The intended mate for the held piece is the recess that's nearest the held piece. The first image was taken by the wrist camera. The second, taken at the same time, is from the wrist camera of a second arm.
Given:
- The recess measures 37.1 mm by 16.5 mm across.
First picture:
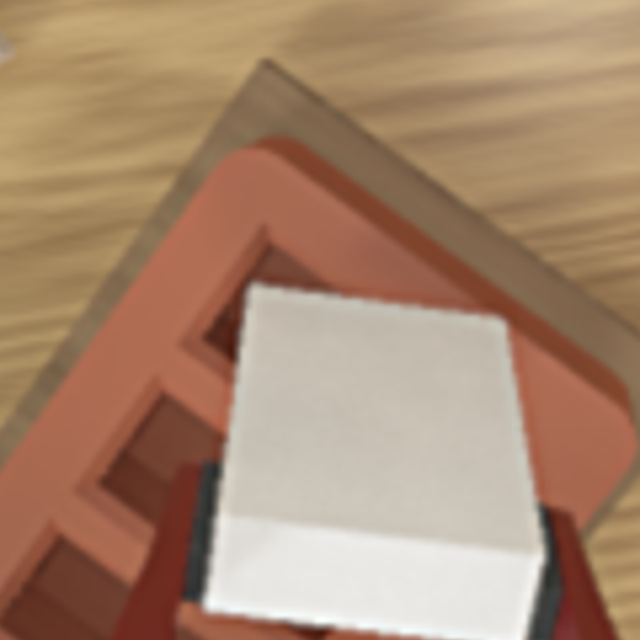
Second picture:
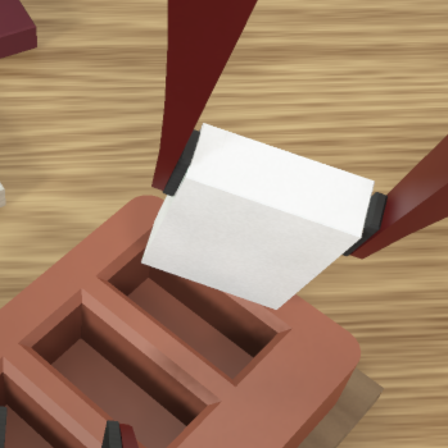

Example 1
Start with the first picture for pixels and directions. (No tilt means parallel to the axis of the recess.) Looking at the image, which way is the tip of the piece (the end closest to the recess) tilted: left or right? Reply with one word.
left
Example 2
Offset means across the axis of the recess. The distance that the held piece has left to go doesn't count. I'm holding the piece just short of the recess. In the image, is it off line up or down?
up
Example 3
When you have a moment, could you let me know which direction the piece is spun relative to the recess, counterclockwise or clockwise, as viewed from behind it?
Counterclockwise
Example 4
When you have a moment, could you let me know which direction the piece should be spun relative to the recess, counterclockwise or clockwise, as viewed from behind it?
Clockwise
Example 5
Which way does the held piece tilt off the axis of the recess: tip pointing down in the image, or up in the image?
up
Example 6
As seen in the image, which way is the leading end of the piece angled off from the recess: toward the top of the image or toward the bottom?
top
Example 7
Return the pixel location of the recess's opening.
[346, 377]
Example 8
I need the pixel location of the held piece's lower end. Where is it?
[370, 340]
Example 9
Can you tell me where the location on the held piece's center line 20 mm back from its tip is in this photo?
[371, 424]
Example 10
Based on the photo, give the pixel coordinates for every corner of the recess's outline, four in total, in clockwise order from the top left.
[268, 242], [499, 413], [424, 511], [196, 342]
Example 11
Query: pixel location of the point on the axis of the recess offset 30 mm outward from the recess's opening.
[310, 438]
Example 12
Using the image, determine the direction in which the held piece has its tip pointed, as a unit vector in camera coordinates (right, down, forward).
[-0.01, -0.39, 0.92]
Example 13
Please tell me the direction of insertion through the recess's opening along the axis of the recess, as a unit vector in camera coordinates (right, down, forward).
[0.12, -0.11, 0.99]
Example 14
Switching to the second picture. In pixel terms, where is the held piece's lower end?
[215, 264]
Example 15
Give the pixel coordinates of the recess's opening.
[191, 301]
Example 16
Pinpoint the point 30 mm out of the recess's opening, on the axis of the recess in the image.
[208, 221]
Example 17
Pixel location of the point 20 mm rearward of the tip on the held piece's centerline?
[237, 234]
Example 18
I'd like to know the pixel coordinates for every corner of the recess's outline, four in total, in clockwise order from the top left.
[107, 276], [154, 235], [279, 328], [234, 375]
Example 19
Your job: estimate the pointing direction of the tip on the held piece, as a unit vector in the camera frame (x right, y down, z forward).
[-0.07, 0.32, 0.95]
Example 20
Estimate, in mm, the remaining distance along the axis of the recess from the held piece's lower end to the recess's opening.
6.8 mm
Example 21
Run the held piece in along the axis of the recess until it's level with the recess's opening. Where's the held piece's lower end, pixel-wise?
[211, 280]
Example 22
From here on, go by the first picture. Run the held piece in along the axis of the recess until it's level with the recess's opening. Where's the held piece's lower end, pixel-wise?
[377, 329]
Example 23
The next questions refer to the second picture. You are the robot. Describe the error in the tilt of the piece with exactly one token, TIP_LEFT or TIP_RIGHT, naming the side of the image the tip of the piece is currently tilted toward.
TIP_LEFT
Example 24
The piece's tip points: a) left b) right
a
